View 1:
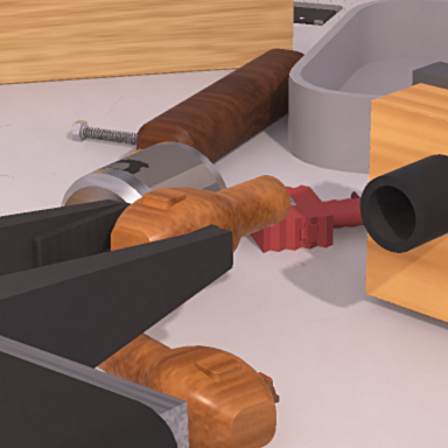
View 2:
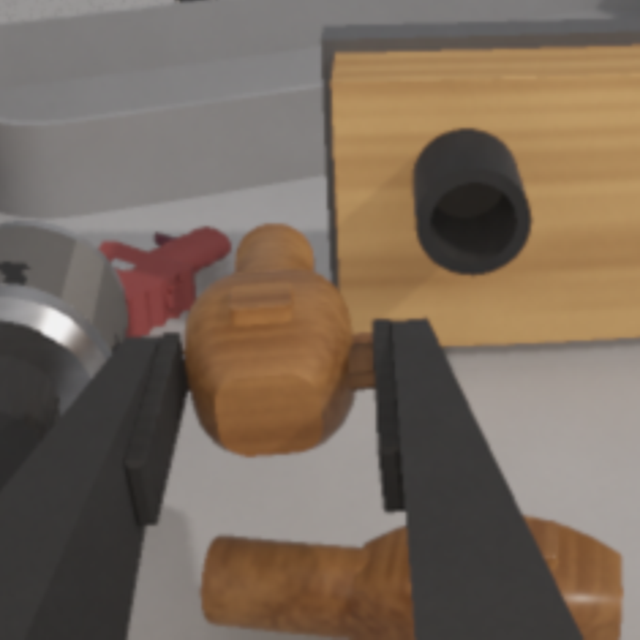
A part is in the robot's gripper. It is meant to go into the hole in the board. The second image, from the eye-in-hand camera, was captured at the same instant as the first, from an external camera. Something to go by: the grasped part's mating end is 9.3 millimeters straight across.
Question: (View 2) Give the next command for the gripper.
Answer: Tilt the part's back end 4° left and 3° farther from the camera, pivoting on its tip. Shift the part 23.8 mm right and 2.7 mm closer to the camera. Then push it straight in.
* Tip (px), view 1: (271, 198)
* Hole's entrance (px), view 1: (391, 214)
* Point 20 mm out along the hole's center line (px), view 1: (318, 245)
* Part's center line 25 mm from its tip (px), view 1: (184, 231)
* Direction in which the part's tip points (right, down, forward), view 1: [0.68, -0.22, 0.70]
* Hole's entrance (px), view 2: (473, 223)
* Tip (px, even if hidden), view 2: (274, 258)
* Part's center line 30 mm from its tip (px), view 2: (270, 371)
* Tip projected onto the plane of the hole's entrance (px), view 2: (278, 241)
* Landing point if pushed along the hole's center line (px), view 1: (288, 192)
